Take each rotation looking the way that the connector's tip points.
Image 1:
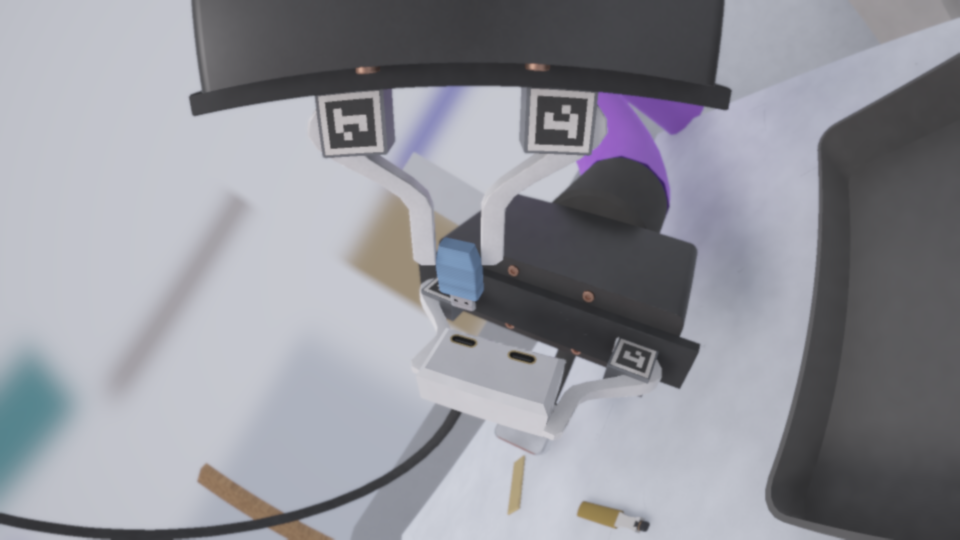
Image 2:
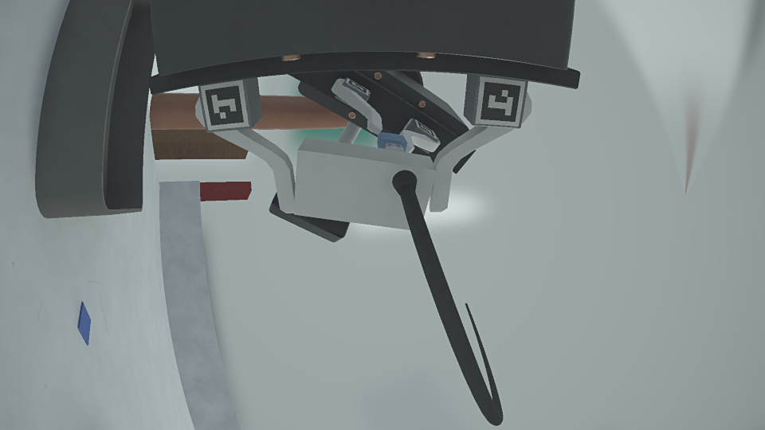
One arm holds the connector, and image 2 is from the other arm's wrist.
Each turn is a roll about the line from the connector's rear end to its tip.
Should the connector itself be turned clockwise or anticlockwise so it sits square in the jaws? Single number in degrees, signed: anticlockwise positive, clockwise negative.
24

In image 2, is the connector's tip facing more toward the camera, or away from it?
Toward
